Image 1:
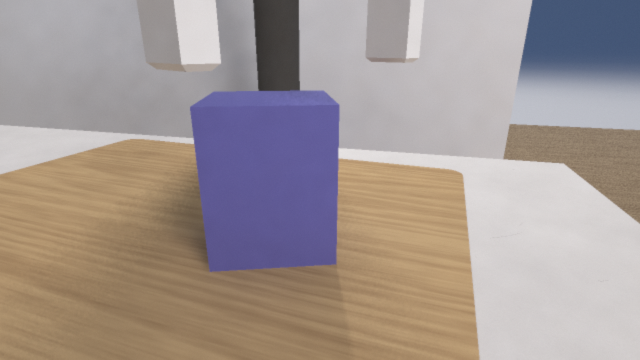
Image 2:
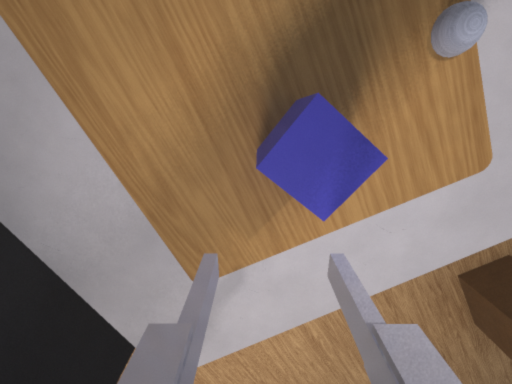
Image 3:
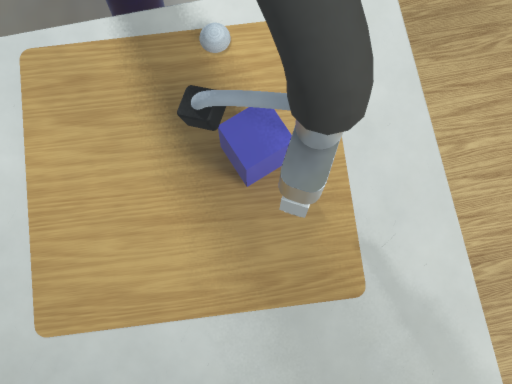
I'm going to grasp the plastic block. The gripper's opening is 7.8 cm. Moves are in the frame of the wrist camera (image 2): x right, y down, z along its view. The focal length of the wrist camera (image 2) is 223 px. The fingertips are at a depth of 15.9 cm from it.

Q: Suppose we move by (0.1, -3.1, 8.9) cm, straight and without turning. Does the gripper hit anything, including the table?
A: No.

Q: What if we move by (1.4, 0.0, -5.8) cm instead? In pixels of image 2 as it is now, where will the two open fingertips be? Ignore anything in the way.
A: (228, 304) and (401, 305)

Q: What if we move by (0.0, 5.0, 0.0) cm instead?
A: (218, 332) and (327, 333)

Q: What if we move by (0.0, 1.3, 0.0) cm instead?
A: (218, 281) and (327, 281)

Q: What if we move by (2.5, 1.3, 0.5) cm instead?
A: (253, 278) and (359, 278)

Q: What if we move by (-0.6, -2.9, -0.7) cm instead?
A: (208, 224) and (322, 223)

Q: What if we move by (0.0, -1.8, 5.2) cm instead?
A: (227, 226) and (310, 226)

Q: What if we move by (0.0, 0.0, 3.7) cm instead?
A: (225, 249) and (314, 249)
